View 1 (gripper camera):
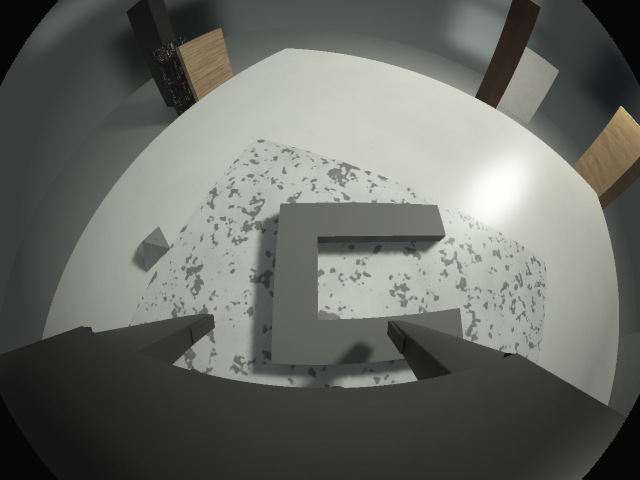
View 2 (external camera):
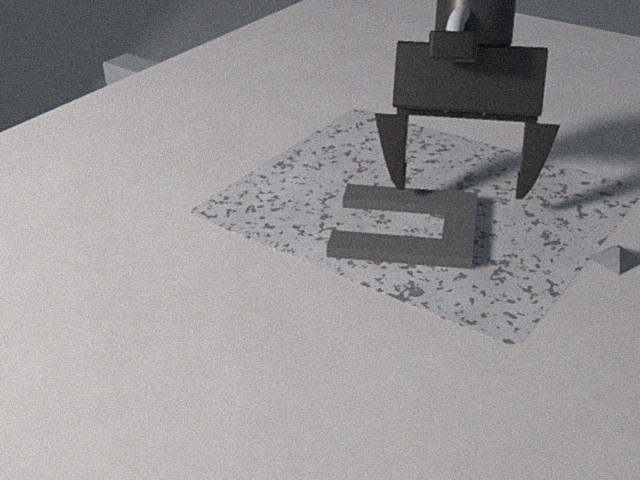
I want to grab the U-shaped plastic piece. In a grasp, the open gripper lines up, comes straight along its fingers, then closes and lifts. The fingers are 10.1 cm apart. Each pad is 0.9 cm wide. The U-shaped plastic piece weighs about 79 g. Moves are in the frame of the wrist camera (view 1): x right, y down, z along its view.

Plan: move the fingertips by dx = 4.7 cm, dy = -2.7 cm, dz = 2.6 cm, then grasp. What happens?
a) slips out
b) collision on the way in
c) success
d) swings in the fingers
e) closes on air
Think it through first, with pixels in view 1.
Open fingertips: (295, 272) and (439, 270)
Their height above the table: 0.7 cm
Way in: a finger hits the U-shaped plastic piece at (291, 279).
Answer: b

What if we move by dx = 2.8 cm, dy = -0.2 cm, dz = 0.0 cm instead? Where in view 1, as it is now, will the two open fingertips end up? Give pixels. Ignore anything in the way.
(257, 322) and (430, 319)

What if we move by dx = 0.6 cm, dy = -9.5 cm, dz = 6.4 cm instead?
(253, 185) and (372, 185)

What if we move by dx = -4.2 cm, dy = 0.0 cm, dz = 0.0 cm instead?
(162, 312) and (312, 330)

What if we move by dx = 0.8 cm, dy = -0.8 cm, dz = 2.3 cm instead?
(238, 299) and (389, 302)
